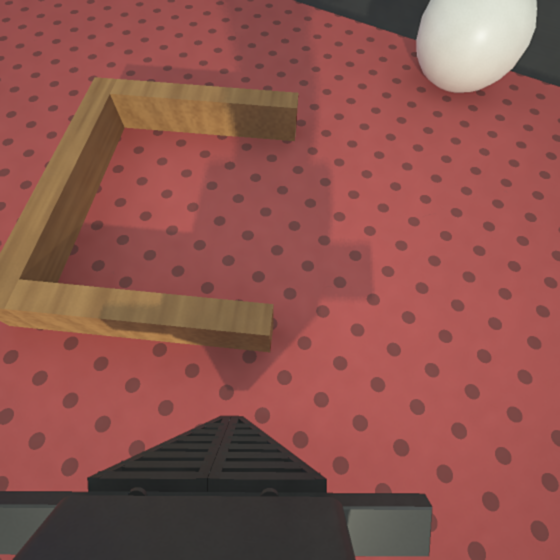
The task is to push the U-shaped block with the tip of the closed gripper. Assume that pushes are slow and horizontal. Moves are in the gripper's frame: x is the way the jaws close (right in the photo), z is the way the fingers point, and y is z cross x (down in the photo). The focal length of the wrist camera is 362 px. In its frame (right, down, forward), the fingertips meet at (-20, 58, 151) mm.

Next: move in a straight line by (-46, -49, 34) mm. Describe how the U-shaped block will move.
It slides along with almost no turn.

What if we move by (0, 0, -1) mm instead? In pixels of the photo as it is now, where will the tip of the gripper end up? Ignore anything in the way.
(231, 422)
